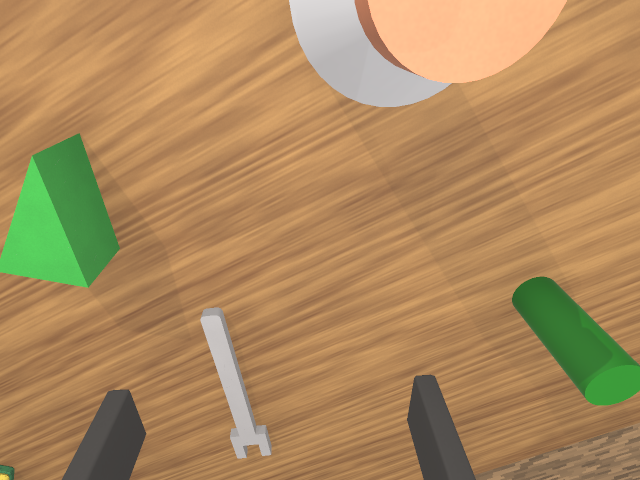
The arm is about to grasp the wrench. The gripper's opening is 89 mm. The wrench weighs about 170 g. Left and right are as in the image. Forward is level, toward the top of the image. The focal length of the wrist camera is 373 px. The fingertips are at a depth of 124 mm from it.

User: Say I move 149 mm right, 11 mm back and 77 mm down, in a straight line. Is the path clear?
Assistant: Yes.
